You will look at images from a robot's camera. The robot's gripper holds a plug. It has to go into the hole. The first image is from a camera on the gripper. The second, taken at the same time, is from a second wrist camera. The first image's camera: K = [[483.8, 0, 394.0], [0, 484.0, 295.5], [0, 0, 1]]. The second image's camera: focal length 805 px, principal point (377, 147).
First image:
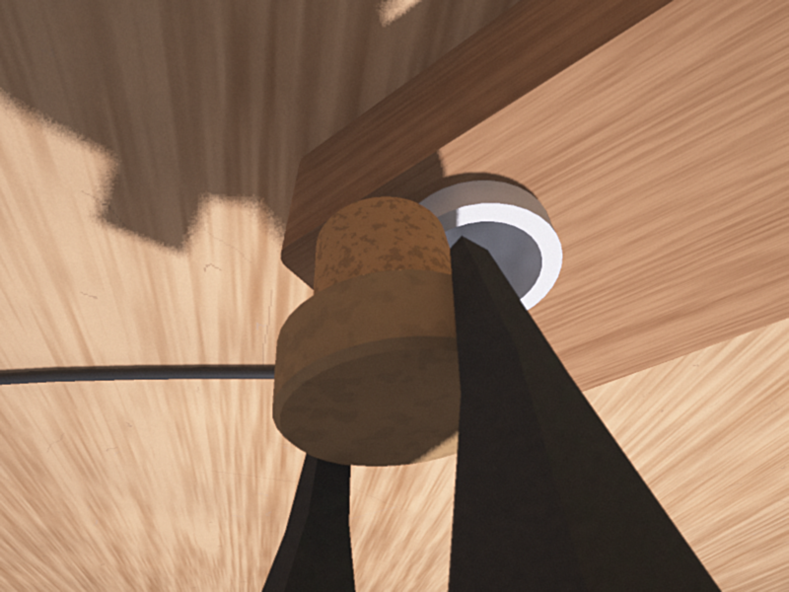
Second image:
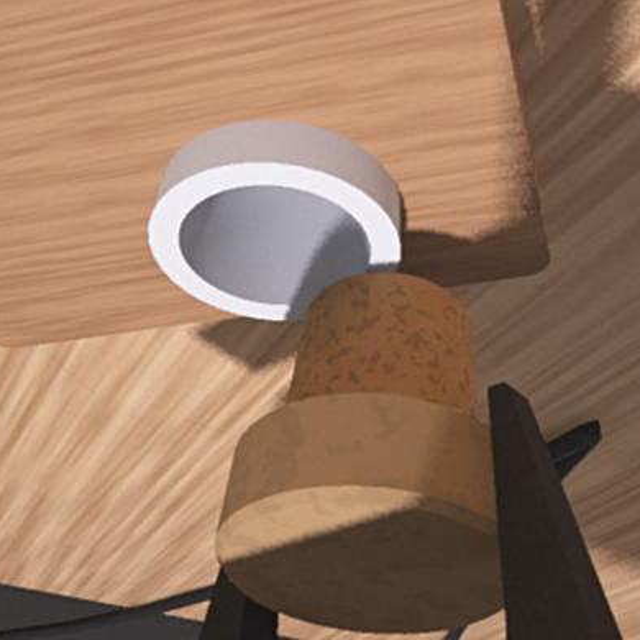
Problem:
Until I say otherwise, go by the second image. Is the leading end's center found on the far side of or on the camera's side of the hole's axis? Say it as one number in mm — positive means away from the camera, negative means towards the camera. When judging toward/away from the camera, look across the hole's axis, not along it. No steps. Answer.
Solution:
+12.8

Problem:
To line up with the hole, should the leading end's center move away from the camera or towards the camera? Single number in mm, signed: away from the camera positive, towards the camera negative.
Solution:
-12.8

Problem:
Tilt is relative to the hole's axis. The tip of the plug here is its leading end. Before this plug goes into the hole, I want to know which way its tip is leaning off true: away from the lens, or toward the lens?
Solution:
Away from the lens

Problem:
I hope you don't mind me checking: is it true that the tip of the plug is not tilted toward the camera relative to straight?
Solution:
Yes

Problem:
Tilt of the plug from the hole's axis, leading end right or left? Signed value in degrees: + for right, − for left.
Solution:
+3

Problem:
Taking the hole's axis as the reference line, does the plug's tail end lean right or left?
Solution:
left
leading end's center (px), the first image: (381, 249)
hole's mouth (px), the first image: (477, 273)
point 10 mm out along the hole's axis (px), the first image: (486, 310)
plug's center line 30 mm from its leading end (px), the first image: (400, 400)
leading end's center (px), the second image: (387, 328)
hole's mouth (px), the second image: (275, 250)
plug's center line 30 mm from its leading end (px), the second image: (372, 549)
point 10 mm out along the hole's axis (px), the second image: (265, 316)
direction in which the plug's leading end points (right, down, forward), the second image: [0.07, -0.63, 0.77]
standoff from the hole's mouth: 2.3 mm
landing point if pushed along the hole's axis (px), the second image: (388, 314)
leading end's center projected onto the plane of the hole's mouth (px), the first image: (381, 241)

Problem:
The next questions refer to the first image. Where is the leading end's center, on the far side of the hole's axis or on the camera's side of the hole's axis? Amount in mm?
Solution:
camera's side, 11.0 mm

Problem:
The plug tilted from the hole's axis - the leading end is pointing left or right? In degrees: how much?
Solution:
left, 3°
